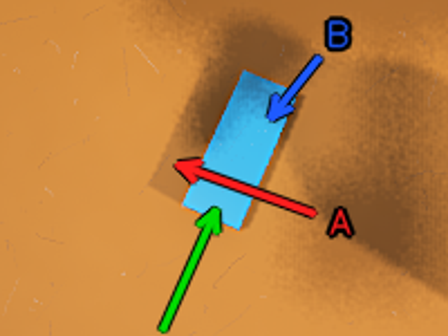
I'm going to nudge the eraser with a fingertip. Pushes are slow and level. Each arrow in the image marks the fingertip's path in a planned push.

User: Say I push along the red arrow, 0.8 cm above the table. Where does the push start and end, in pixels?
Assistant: From (312, 213) to (179, 165)

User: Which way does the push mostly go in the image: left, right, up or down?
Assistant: left

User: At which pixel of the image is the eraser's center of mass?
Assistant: (241, 150)

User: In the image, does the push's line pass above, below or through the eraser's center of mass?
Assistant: Below it

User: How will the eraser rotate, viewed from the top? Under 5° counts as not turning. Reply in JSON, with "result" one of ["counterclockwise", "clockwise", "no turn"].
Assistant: {"result": "clockwise"}
